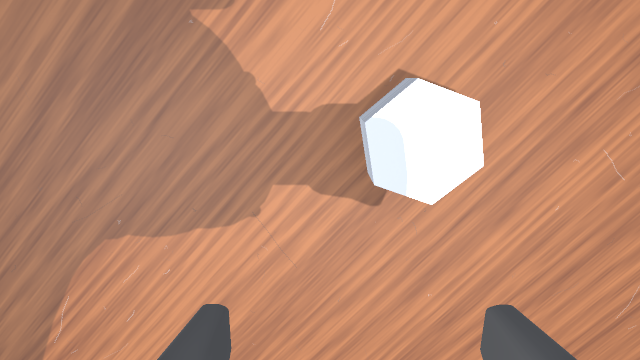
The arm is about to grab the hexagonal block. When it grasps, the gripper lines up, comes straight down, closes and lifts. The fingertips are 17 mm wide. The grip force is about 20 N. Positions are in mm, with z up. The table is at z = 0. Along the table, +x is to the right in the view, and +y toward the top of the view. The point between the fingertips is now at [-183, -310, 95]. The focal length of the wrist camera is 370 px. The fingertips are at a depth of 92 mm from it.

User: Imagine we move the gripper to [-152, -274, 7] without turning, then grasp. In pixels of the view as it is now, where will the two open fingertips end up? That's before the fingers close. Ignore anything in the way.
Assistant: [337, 133] and [476, 133]

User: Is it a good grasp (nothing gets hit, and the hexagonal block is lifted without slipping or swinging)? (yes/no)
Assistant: yes

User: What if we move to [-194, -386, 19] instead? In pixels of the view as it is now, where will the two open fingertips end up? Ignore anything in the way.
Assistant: [251, 359] and [377, 359]

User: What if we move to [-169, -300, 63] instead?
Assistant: [291, 238] and [486, 238]

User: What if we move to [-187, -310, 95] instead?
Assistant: [211, 329] and [464, 330]

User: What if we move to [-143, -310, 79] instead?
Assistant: [379, 294] and [596, 295]
